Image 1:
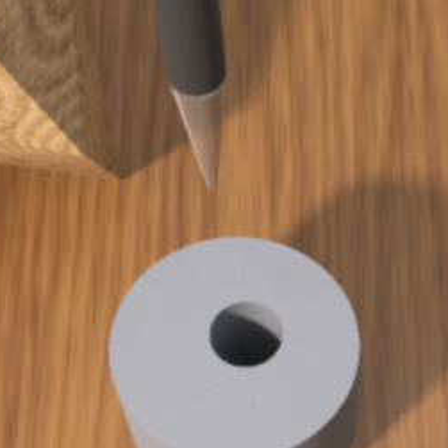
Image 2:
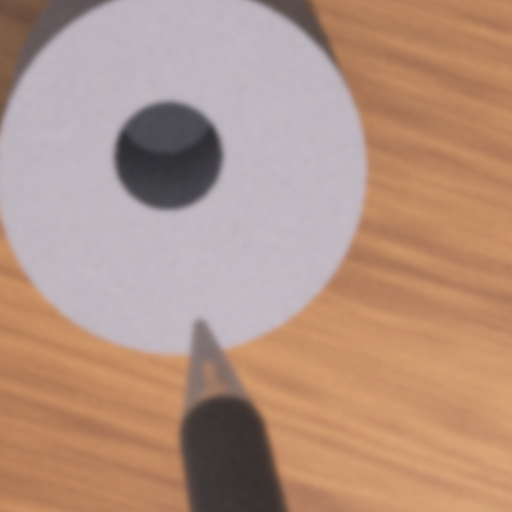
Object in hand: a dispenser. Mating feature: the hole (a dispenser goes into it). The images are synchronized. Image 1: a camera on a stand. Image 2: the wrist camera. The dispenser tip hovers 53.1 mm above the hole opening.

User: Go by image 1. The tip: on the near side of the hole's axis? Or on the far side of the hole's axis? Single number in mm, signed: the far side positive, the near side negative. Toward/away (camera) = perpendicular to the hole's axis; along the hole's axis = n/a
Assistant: -2.8

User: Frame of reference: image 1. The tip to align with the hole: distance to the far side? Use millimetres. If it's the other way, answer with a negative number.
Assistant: 2.8

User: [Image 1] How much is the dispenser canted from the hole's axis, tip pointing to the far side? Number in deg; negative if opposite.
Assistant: 2

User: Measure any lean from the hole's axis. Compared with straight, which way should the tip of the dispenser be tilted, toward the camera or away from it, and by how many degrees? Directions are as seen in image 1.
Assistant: Toward the camera, 2°
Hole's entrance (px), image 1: [246, 334]
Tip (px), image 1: [212, 185]
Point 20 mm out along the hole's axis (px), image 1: [239, 279]
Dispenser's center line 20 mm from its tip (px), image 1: [201, 106]
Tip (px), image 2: [200, 325]
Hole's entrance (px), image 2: [168, 156]
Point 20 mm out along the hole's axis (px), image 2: [170, 203]
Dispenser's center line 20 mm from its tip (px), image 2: [215, 401]
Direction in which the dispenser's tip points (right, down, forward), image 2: [-0.04, -0.47, 0.88]
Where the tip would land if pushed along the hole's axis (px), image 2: [188, 178]
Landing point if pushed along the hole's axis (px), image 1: [236, 350]
